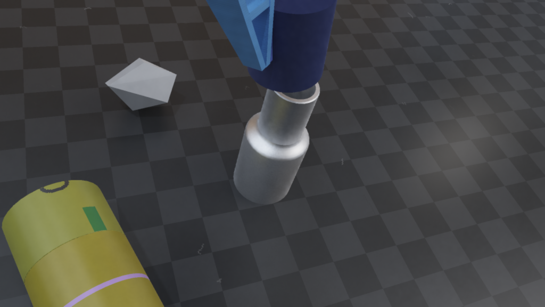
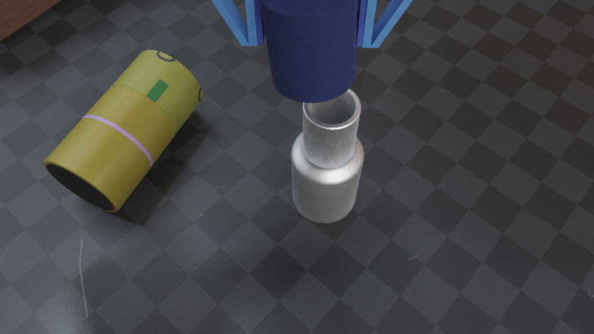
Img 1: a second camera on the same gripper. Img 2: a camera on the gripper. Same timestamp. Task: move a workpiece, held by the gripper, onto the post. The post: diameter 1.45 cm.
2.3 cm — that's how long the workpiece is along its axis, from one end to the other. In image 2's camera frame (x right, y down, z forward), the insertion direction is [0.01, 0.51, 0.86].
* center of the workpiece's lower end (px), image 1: (285, 66)
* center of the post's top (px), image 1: (295, 84)
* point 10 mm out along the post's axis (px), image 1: (305, 56)
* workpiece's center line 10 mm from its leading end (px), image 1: (288, 35)
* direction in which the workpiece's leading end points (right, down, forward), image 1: [-0.06, 0.62, 0.78]
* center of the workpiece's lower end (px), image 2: (313, 75)
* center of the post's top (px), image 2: (331, 105)
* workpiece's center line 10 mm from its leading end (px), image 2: (311, 39)
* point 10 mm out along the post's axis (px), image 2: (334, 77)
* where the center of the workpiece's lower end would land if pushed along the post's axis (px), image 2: (313, 95)
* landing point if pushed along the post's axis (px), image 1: (278, 87)
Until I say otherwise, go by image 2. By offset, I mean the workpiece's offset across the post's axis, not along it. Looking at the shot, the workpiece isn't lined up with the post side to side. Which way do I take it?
Right
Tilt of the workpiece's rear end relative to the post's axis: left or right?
left
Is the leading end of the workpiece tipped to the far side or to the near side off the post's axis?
near side
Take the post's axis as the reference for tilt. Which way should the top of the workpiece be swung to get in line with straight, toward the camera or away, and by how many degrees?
Toward the camera, 8°
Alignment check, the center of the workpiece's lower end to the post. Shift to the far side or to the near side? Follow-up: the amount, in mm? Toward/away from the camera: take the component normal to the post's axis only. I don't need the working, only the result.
3 mm to the near side
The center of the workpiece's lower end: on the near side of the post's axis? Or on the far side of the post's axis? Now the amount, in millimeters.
3 mm to the far side
